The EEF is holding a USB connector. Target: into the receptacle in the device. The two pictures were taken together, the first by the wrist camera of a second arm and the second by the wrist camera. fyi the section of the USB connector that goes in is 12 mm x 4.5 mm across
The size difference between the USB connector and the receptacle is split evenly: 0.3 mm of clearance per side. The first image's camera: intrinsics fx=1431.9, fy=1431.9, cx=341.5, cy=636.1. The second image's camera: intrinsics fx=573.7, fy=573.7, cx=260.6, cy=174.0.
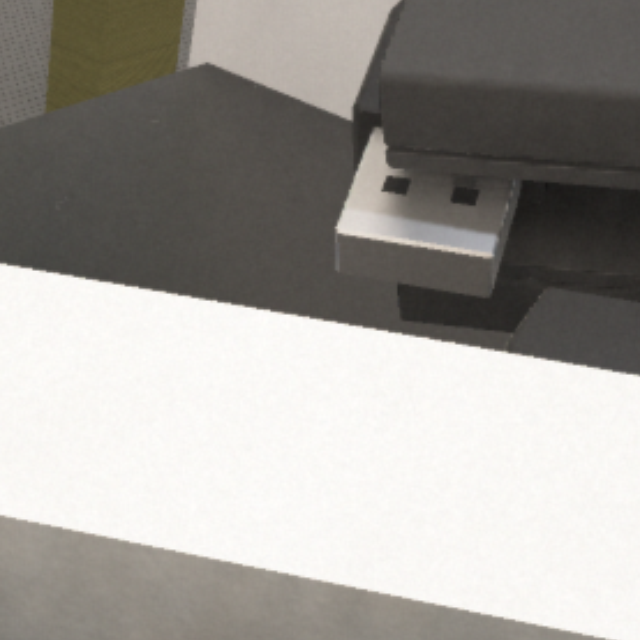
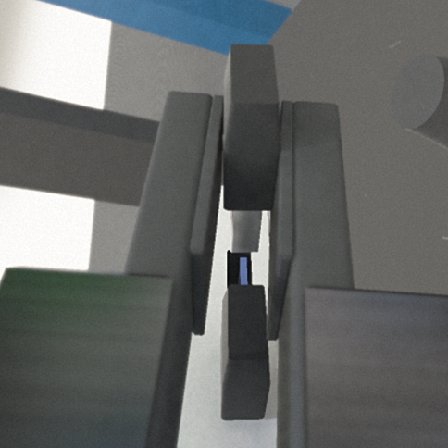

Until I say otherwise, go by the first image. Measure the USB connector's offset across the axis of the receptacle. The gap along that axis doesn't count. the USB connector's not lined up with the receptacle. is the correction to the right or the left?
to the left
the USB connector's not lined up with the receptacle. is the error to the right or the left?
to the right
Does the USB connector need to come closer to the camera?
No.
